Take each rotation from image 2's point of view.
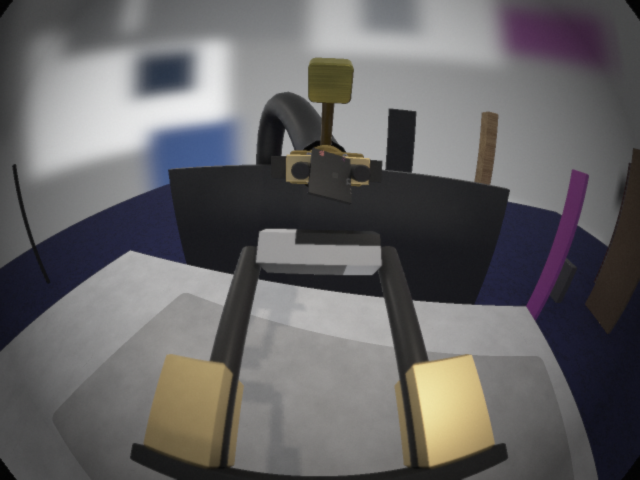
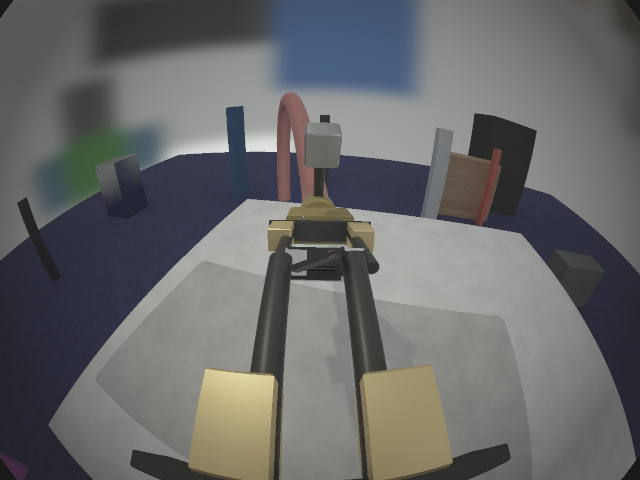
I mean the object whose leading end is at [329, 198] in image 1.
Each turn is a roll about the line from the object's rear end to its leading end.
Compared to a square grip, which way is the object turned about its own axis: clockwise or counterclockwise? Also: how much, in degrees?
Counterclockwise, 19 degrees
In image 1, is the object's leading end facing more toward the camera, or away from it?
Toward
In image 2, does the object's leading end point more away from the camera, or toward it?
Away
